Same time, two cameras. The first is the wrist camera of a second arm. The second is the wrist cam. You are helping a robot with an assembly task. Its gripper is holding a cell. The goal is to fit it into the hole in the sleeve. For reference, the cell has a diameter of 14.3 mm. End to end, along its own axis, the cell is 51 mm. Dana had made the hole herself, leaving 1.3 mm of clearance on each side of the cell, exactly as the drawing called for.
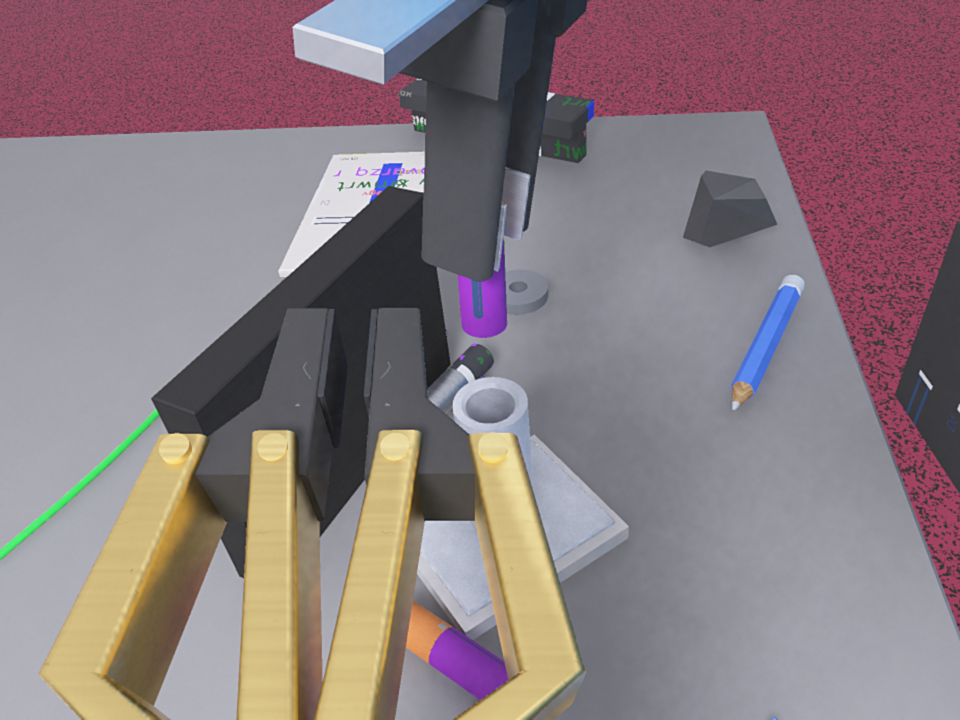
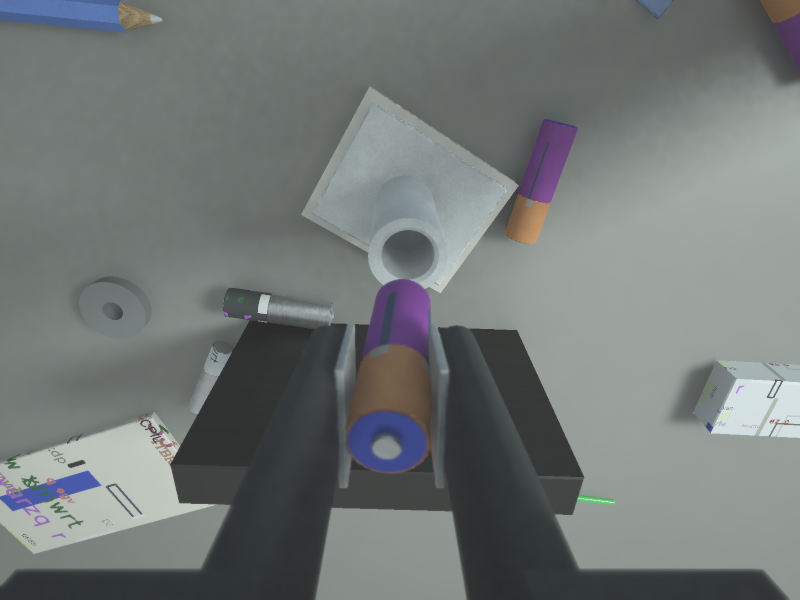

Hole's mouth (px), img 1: (490, 402)
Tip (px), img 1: (484, 325)
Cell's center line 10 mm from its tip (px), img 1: (482, 298)
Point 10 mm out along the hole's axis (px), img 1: (487, 381)
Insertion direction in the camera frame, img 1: [0.08, 0.75, 0.66]
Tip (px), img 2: (402, 303)
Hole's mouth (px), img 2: (408, 256)
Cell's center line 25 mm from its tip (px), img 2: (396, 357)
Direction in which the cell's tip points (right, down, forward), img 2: [0.07, -0.45, 0.89]
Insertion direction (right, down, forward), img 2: [0.00, -0.45, 0.89]
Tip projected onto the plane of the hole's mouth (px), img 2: (401, 257)
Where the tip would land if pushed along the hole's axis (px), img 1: (492, 398)
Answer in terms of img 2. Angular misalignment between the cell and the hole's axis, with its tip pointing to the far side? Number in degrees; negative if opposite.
0.5
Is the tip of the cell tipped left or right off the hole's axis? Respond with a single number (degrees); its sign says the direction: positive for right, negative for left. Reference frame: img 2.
3.9
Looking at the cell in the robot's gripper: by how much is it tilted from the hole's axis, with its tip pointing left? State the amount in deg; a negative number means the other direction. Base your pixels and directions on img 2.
-3.9
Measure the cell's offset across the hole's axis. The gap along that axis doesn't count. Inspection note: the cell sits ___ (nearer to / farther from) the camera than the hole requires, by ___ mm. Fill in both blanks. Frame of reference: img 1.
Farther from, 2.0 mm
